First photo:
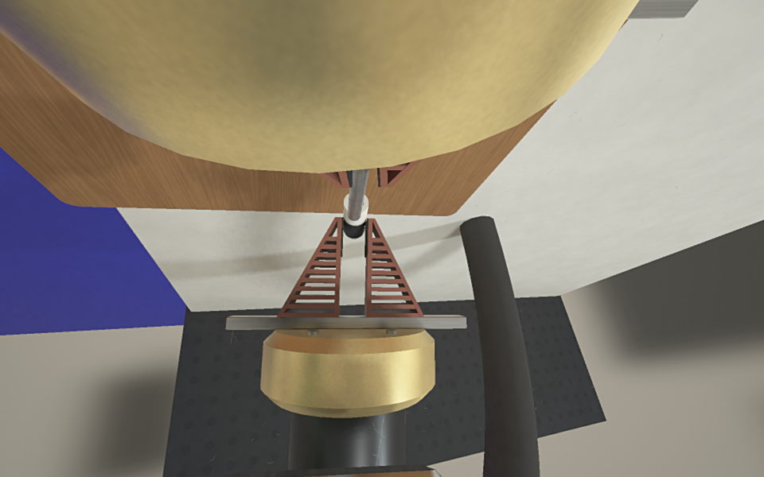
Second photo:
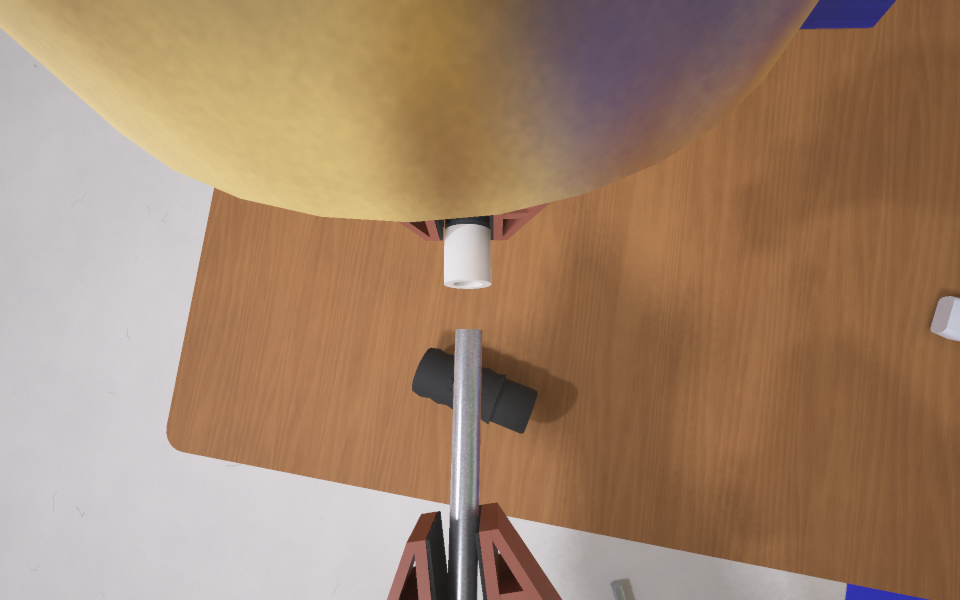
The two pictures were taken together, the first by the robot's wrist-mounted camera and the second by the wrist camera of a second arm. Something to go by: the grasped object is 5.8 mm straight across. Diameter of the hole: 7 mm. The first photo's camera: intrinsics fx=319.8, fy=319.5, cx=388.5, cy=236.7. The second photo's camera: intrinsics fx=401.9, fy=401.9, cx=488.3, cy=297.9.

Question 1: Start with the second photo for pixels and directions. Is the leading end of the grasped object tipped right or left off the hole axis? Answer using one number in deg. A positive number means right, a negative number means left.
1
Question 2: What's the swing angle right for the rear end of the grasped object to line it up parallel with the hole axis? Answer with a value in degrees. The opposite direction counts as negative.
1
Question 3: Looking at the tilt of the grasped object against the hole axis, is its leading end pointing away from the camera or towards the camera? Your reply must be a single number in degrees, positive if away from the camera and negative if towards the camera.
0
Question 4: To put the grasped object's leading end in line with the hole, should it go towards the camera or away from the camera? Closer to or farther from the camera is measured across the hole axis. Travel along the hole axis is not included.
Away
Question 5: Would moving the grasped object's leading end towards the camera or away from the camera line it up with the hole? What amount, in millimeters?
13 mm away
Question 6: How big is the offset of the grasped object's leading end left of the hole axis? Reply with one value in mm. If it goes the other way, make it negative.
0
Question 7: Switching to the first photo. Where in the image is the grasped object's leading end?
(354, 214)
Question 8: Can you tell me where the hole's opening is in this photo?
(356, 202)
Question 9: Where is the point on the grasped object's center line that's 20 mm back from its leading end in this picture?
(357, 191)
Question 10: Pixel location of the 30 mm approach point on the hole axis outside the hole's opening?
(359, 166)
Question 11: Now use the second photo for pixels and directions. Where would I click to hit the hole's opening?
(467, 284)
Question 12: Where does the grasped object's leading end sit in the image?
(468, 330)
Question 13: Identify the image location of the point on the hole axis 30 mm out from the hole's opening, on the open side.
(467, 406)
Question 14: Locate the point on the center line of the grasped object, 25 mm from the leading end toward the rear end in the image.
(465, 452)
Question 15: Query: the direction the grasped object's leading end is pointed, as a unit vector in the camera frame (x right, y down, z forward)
[0.02, -0.98, 0.18]
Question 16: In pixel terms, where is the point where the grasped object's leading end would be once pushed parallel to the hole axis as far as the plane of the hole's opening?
(468, 272)
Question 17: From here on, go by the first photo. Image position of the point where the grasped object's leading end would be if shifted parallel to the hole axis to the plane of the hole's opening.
(353, 226)
